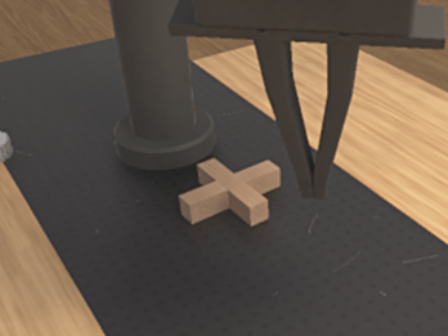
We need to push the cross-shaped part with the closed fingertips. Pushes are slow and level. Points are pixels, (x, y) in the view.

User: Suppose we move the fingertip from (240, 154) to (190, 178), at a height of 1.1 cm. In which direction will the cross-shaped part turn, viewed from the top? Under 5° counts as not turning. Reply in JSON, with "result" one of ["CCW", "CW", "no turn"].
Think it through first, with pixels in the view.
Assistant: In the view, it goes mostly left.
The center of mass is at (231, 190).
The push's line passes above the center of mass.
Pushing left, above the center of mass, turns it counterclockwise.
Answer: {"result": "CCW"}
